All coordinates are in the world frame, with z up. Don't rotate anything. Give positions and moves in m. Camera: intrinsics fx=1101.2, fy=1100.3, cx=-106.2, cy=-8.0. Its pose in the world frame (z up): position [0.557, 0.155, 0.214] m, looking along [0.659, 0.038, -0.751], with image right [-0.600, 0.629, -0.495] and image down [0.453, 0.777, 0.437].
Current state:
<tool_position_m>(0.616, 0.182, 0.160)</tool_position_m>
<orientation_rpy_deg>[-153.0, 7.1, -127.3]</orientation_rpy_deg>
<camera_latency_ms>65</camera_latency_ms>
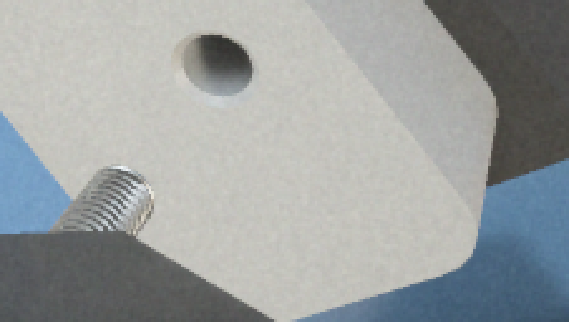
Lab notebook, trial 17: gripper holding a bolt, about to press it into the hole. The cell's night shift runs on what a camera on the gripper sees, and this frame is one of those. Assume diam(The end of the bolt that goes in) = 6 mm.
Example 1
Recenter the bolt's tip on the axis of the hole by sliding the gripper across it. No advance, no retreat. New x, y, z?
(0.614, 0.183, 0.160)

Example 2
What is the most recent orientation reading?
[-153.0, 7.1, -127.3]
